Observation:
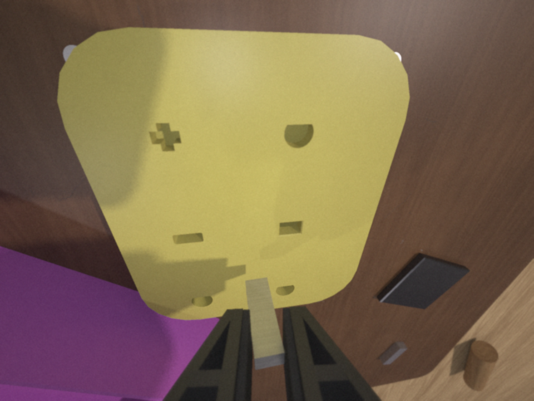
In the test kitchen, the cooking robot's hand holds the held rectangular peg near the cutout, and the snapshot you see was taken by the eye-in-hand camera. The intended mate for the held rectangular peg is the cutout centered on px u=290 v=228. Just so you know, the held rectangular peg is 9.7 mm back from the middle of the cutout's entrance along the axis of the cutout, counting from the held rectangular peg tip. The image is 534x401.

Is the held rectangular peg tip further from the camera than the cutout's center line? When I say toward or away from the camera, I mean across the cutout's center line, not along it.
Yes

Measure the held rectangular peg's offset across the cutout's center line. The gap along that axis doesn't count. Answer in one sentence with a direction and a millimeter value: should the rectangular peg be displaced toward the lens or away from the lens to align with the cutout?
It should be displaced 12.0 mm toward the lens.
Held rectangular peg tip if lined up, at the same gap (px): (298, 248)
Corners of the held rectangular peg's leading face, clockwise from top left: (245, 280), (267, 277), (267, 287), (246, 290)
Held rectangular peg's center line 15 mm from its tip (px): (263, 324)
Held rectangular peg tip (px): (256, 284)

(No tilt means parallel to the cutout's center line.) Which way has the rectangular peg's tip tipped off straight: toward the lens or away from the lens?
Away from the lens, by 4°.

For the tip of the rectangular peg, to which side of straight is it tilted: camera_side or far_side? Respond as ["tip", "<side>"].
["tip", "far_side"]

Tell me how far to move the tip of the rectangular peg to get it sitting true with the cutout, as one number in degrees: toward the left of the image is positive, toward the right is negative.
-2°

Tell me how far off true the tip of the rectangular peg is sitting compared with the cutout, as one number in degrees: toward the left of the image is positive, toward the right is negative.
2°
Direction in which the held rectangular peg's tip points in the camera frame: [-0.17, -0.46, 0.87]
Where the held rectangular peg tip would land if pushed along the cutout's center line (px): (253, 262)
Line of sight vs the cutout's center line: 42°
